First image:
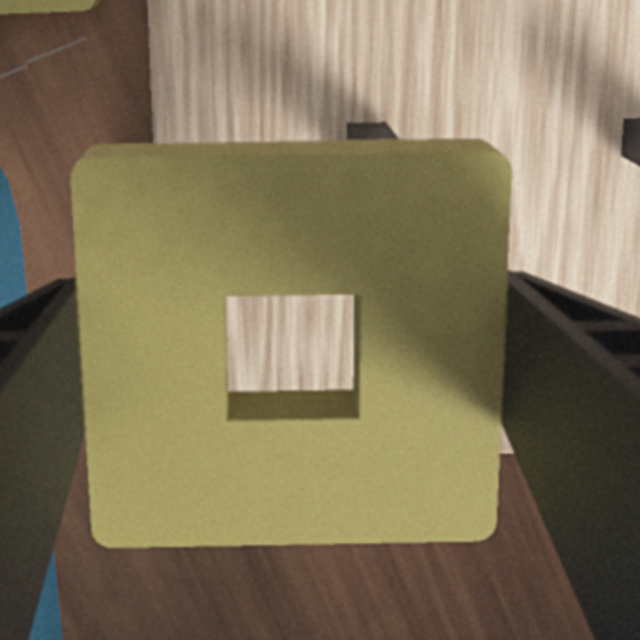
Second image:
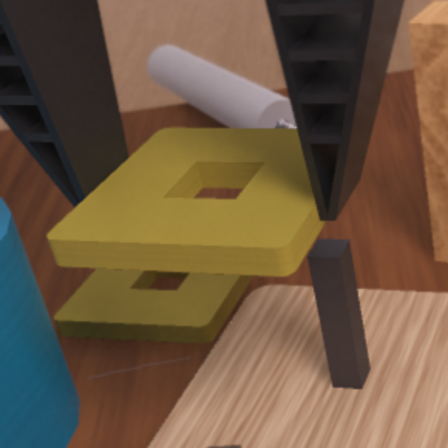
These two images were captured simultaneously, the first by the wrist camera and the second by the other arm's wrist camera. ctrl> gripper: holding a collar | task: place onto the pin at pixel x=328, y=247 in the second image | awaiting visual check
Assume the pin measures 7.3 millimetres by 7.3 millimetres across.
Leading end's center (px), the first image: (290, 332)
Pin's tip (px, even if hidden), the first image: (405, 205)
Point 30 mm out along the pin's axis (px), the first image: (463, 301)
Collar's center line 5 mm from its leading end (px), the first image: (292, 353)
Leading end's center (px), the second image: (221, 206)
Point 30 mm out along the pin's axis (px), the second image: (306, 121)
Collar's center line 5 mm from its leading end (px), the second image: (216, 184)
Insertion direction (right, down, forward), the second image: [0.10, 0.86, 0.49]
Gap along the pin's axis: 15.9 mm
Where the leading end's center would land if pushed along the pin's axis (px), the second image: (237, 271)
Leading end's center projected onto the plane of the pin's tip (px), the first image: (284, 278)
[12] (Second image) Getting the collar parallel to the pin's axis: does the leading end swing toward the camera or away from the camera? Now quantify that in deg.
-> 0°
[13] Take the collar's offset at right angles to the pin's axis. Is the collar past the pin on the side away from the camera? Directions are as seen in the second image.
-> No
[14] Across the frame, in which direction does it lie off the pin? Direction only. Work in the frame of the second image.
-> left
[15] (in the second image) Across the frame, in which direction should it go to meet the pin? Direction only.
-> right
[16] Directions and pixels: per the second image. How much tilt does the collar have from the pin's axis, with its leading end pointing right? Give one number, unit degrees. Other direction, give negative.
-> 0
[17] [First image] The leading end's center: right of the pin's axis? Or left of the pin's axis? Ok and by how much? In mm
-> Left, 19.5 mm
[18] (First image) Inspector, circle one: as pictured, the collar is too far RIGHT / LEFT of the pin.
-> Left
